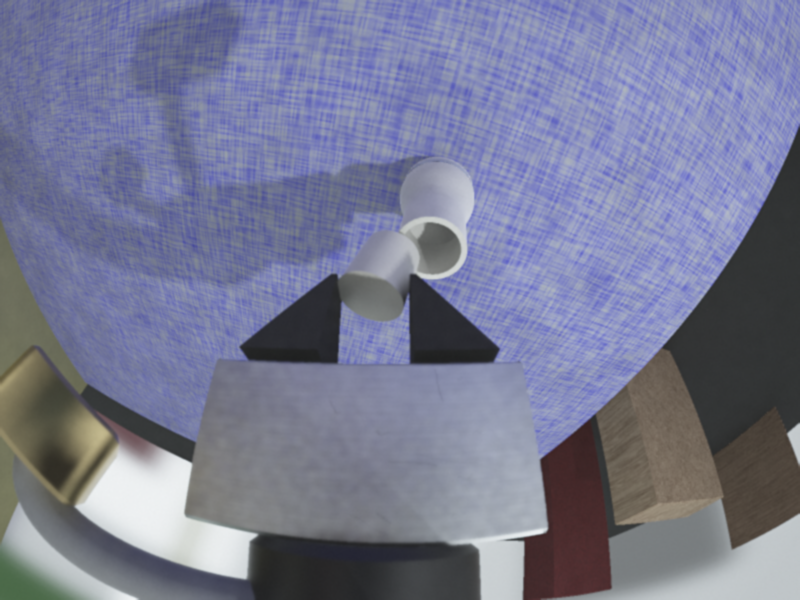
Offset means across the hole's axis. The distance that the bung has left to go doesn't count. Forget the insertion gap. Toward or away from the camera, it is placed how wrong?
Too far away from the camera
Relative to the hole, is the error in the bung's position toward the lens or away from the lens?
Away from the lens
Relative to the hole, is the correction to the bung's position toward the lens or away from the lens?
Toward the lens
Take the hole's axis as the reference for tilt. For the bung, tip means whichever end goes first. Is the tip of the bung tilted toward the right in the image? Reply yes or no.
yes
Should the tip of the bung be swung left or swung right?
It should be swung left.
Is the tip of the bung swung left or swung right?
It's swung right.
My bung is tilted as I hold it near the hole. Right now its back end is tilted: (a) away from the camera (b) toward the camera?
a
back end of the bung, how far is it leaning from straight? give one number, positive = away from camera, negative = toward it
+10.2°
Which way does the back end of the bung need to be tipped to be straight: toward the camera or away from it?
The back end needs to be tipped toward the camera.
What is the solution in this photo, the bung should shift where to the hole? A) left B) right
B
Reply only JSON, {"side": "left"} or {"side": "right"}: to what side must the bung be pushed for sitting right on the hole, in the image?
{"side": "right"}
